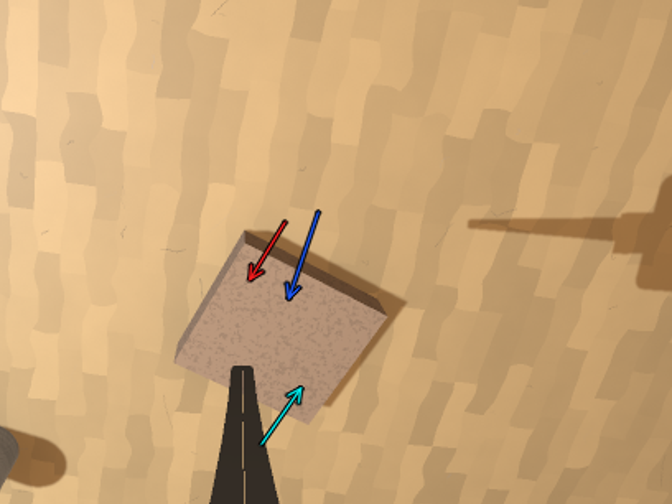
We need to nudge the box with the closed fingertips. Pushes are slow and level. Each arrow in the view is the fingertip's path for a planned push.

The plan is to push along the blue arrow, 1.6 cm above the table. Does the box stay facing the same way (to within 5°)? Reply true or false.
true
